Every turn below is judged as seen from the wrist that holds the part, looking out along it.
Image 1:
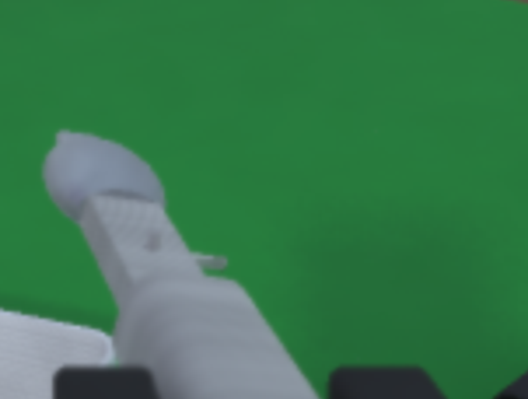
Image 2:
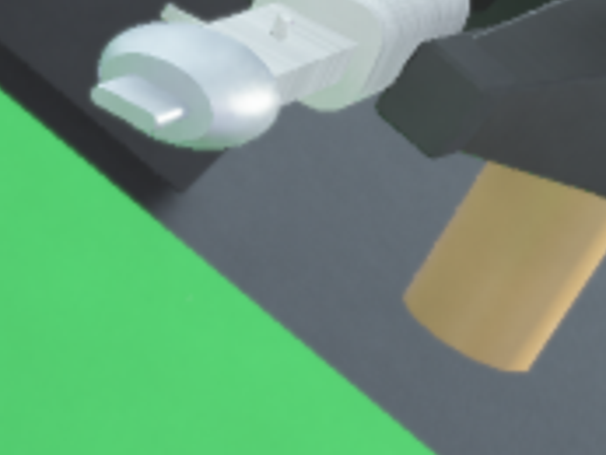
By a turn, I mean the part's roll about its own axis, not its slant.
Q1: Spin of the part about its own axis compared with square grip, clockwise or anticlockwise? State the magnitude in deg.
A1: clockwise, 12°
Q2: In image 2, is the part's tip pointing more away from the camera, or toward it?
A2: toward
